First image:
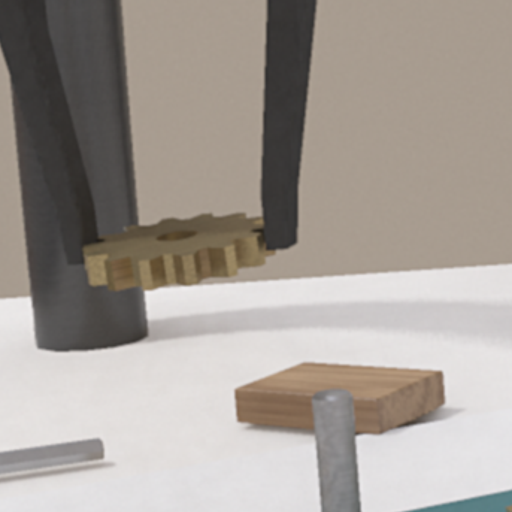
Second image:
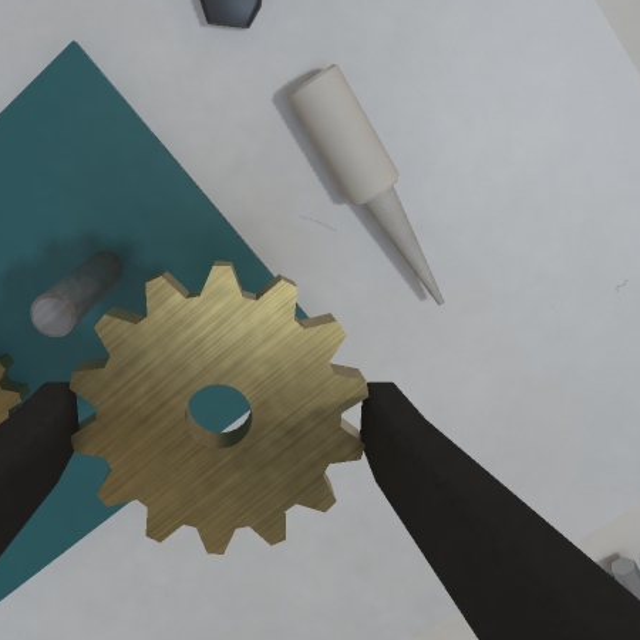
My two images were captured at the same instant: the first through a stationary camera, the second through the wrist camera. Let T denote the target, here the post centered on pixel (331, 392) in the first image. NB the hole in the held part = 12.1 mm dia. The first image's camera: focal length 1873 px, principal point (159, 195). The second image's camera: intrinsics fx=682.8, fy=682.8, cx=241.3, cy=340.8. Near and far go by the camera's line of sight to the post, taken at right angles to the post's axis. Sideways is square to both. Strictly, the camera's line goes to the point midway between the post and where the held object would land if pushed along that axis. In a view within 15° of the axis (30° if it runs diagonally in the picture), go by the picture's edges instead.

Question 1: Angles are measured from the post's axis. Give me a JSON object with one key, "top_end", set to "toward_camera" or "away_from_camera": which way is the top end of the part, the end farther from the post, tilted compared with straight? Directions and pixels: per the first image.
{"top_end": "toward_camera"}
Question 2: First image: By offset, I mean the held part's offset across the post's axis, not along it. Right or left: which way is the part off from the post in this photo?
It's off to the left.
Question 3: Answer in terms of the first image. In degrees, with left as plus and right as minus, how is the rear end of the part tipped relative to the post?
+3°
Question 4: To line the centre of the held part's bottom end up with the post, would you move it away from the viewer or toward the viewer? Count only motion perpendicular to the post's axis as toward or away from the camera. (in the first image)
toward
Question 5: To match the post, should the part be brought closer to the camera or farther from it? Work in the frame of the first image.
Closer
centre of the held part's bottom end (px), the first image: (181, 264)
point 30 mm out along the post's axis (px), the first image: (323, 285)
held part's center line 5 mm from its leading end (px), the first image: (178, 247)
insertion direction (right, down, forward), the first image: [0.09, 0.99, 0.11]
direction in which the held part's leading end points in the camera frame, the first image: [0.15, 0.97, 0.19]
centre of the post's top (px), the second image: (52, 316)
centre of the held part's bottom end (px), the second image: (220, 402)
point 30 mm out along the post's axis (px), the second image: (7, 356)
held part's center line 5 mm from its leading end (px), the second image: (219, 410)
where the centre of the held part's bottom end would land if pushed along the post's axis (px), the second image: (229, 345)
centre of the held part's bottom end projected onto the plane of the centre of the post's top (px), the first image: (192, 388)
